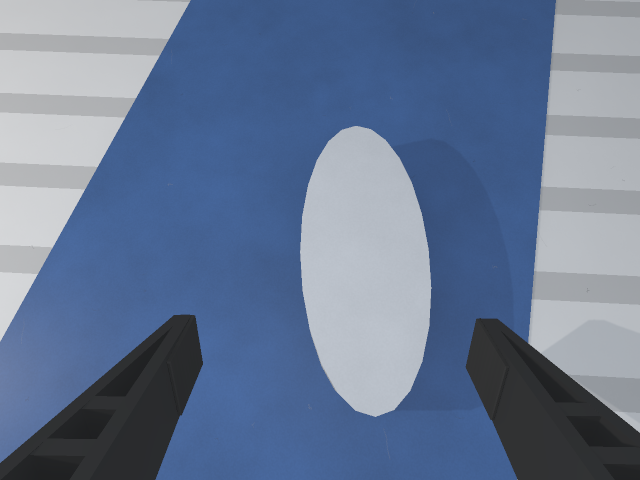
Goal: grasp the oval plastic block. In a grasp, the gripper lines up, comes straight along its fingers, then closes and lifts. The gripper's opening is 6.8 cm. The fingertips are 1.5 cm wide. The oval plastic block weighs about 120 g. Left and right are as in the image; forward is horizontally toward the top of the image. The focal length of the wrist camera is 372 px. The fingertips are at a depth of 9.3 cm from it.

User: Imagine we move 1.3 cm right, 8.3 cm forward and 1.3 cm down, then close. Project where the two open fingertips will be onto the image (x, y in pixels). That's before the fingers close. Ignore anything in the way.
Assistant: (272, 107) and (460, 108)

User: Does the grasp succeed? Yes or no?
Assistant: No
